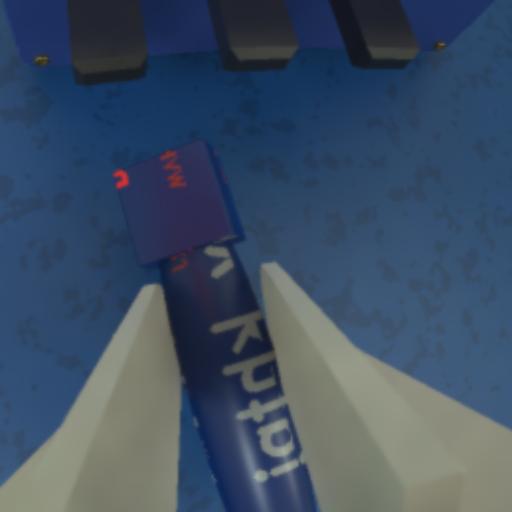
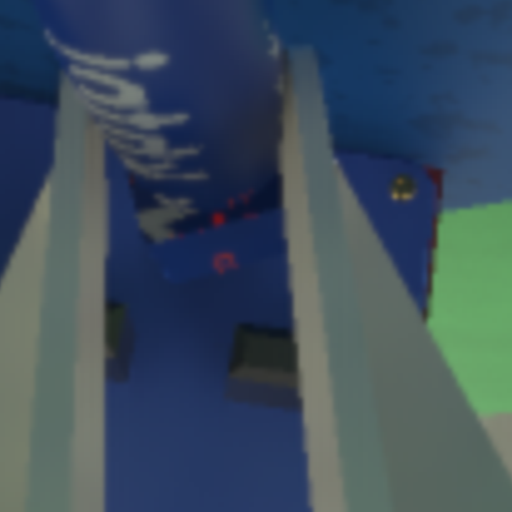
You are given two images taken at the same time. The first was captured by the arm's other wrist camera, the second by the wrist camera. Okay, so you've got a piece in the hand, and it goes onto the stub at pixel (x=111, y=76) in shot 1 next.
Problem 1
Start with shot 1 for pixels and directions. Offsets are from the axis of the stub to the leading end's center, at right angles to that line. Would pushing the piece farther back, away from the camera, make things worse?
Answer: Yes

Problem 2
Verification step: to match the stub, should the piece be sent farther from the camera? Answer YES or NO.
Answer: NO

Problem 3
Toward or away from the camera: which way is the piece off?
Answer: Away from the camera

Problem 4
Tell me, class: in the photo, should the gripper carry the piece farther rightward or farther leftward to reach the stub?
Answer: It should carry it farther leftward.

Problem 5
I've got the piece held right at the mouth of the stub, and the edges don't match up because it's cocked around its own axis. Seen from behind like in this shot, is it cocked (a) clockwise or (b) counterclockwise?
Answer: b

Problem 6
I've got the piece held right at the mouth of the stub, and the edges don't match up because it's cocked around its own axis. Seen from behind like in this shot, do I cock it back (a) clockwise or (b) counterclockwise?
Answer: a

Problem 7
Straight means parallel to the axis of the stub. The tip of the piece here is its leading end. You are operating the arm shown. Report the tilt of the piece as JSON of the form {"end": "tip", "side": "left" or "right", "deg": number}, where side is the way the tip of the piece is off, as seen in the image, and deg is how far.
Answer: {"end": "tip", "side": "left", "deg": 7}

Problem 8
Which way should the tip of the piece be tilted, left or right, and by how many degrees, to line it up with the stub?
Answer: Right, 7 degrees

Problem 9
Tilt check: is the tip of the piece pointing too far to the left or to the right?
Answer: left

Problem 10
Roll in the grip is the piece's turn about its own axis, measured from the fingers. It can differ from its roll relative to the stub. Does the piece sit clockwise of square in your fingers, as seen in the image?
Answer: No

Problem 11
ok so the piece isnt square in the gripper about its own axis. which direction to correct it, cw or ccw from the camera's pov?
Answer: cw

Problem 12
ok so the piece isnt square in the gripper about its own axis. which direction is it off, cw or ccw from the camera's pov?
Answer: ccw
